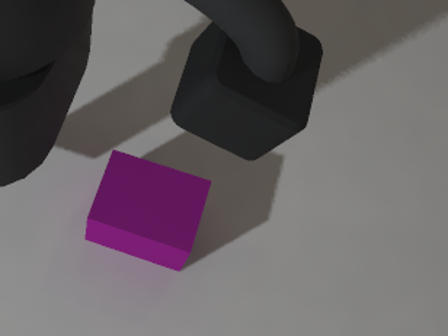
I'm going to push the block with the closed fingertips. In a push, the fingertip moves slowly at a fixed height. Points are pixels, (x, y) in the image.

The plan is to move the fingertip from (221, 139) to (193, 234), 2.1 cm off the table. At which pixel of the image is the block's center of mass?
(146, 211)

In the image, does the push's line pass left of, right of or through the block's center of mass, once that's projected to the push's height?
Right of it

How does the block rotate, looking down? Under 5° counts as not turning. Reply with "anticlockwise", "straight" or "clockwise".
clockwise
